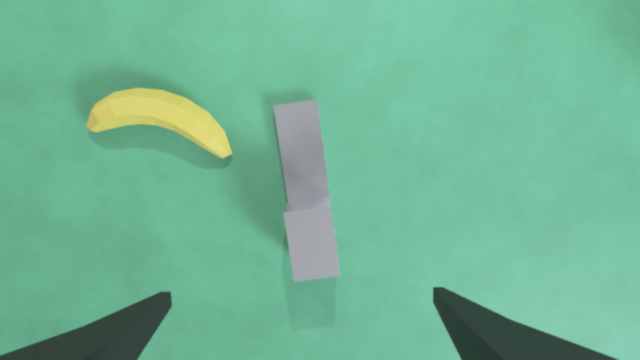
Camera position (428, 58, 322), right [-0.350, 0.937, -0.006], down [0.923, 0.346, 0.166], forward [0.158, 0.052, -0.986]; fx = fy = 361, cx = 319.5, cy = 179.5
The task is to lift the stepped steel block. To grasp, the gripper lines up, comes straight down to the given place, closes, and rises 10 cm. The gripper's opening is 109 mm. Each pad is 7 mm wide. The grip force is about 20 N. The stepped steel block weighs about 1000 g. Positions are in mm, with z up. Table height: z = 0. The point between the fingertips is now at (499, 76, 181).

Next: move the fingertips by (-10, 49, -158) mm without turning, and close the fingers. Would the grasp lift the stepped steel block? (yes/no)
no
